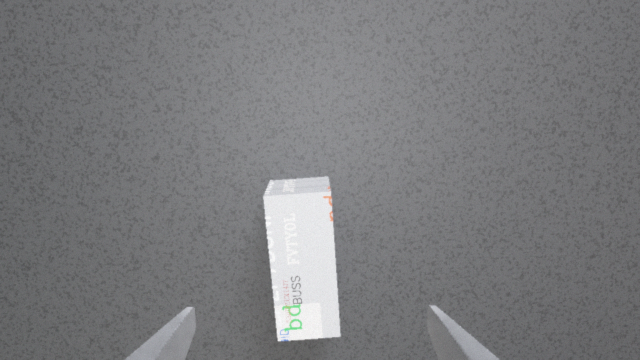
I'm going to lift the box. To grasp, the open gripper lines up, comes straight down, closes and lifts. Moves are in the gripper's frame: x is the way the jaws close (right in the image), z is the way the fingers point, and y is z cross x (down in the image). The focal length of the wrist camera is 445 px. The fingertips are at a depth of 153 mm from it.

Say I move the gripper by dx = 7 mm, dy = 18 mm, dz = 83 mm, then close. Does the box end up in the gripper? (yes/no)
yes
